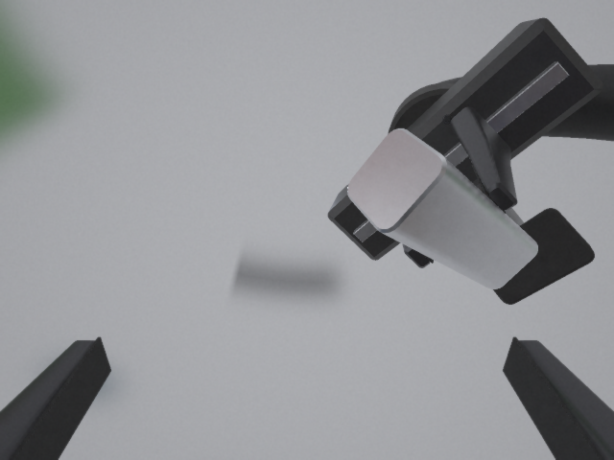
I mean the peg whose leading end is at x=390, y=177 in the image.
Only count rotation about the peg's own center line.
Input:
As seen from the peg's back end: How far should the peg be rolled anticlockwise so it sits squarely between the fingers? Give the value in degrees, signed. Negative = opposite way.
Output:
13.9
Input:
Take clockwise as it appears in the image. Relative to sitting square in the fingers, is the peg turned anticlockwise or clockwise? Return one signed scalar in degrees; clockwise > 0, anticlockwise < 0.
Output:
-13.9
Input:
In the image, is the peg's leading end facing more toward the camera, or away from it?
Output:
Toward
